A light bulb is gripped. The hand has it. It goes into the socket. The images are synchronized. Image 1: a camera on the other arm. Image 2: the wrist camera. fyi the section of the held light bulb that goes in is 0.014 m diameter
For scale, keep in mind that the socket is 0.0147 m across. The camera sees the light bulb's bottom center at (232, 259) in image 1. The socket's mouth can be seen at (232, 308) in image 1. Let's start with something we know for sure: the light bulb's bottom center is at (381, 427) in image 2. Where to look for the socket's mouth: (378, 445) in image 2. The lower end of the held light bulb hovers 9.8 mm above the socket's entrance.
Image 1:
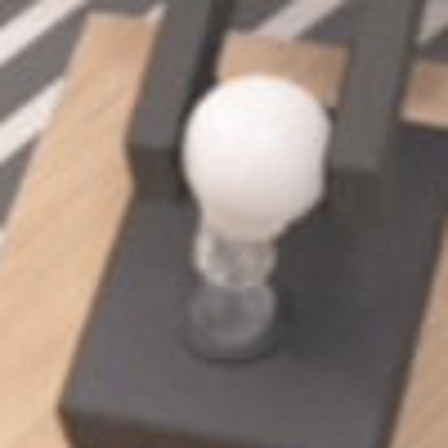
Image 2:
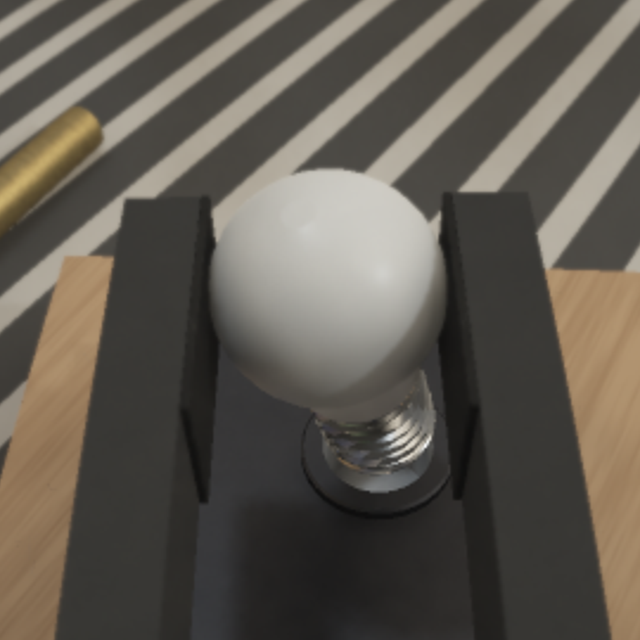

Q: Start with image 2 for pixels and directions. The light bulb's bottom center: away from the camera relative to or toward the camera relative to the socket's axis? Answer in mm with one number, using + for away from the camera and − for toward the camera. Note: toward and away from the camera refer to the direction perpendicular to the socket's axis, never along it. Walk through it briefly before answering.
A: Image 2: bottom at (381, 427), socket at (378, 445)
Image 1: bottom at (232, 259), socket at (232, 308)
Let g be the gap along the axis, d the offset away from image 2's camera, and s the offset to the right in image 2
s ≈ 0.3 mm
In image 2 it looks 2.2 mm out along the axis: 0.56 g + 0.83 d = 2.2
In image 1 it looks 8.4 mm out along the axis: 0.54 g - 0.77 d + 0.35 s = 8.4
Solving: g = 9.8 mm, d = -3.9 mm
So: -3.9
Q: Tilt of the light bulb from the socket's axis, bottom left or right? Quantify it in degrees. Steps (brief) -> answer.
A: Bottom at (381, 427)
30 mm back along its center line: (326, 285)
If it were straight, that would be at (390, 256)
The difference has a component of 61.9 px left
At about 9.96 px/mm, that's 61.9 / 9.96 = 6.2 mm
Its rear end leans asin(6.2 / 30) = 12° that way, so its bottom points right
So: right, 12°
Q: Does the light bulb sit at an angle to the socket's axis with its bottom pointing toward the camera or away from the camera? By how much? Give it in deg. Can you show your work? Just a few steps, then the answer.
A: Bottom at (381, 427)
30 mm back along its center line: (326, 285)
If it were straight, that would be at (390, 256)
The difference has a component of 25.5 px toward the camera
At about 7.23 px/mm, that's 25.5 / 7.23 = 3.5 mm
Its rear end leans asin(3.5 / 30) = 7° that way, so its bottom points away from the camera
So: away, 7°
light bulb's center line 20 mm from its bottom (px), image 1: (250, 187)
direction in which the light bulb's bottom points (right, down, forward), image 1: [-0.25, 0.43, 0.87]
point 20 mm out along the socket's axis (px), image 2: (383, 350)
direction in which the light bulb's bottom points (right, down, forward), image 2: [0.24, 0.58, 0.78]
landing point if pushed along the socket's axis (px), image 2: (378, 469)
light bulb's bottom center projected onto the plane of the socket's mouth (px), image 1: (237, 289)
